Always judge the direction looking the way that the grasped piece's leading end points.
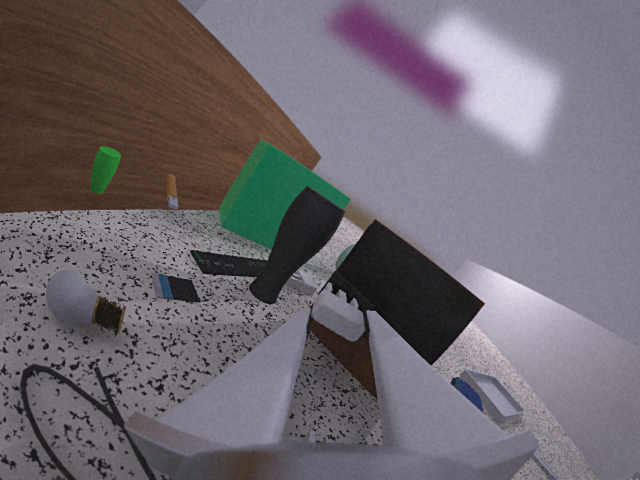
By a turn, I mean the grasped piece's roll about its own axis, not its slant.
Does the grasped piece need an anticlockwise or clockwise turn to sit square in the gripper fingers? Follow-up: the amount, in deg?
32° anticlockwise

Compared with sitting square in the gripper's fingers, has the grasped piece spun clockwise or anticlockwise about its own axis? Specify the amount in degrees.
32° clockwise
